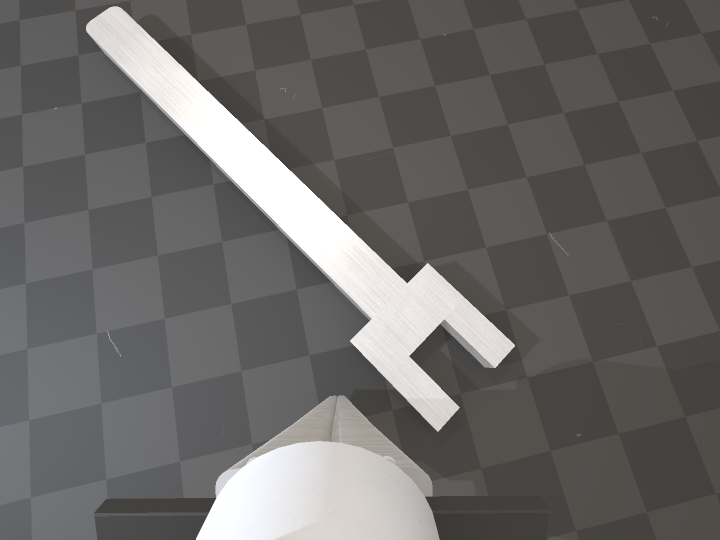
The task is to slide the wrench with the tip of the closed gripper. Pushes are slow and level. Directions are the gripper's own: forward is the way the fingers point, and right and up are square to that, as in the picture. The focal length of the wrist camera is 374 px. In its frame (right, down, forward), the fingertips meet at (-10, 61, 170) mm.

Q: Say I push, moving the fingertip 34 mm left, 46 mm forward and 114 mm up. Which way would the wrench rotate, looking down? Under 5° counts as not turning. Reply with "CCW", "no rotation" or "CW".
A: no rotation

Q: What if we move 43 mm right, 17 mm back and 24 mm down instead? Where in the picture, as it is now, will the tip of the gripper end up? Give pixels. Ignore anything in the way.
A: (438, 476)

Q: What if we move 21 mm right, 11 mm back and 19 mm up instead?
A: (384, 374)

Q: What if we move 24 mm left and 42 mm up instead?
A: (281, 313)
